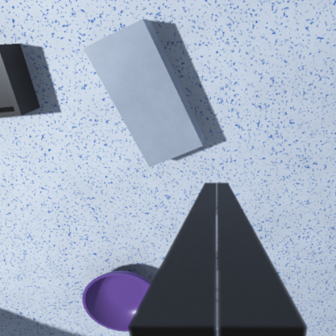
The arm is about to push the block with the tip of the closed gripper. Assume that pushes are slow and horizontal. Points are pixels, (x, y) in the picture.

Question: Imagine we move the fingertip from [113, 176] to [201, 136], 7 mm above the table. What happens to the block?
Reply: It slides, and turns counterclockwise by about 40° (seen from above).
